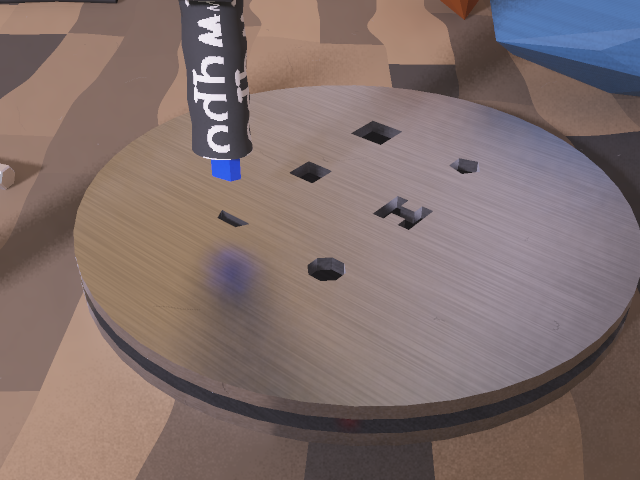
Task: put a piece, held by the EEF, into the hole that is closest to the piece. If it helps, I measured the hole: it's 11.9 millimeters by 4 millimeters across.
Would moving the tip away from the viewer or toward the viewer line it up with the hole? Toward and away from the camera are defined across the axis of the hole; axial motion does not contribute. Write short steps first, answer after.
Tip at (224, 177), hole at (230, 219)
Gap along the axis ≈ 14.1 mm
Pushed straight in, it lands at (227, 217)
Its miss has a component of 2.7 px away from the viewer
Scale that way ≈ 1.84 px/mm
Offset = 2.7 / 1.84 = 1.5 mm
=> Toward
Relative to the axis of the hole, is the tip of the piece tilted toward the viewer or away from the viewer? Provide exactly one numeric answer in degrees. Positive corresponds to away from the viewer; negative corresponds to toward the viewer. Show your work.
If it were straight, the piece would be seen about 59° from end-on
It's seen about 64° from end-on
Its top leans 64 - 59 = 5° away from the viewer, so its tip points toward the viewer
=> -5
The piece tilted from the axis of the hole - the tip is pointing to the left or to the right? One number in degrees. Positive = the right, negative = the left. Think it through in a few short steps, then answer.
Tip at (224, 177)
30 mm back along its center line: (216, 77)
If it were straight, that would be at (217, 81)
The difference has a component of 0.1 px to the left
At about 3.73 px/mm, that's 0.1 / 3.73 = 0.0 mm
Its top leans asin(0.0 / 30) = 0° that way
=> 0
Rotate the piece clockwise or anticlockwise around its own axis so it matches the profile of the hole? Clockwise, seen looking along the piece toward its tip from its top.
Clockwise
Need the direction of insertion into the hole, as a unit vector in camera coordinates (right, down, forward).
[-0.01, 0.81, 0.58]
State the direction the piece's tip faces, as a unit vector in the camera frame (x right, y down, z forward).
[0.01, 0.86, 0.51]
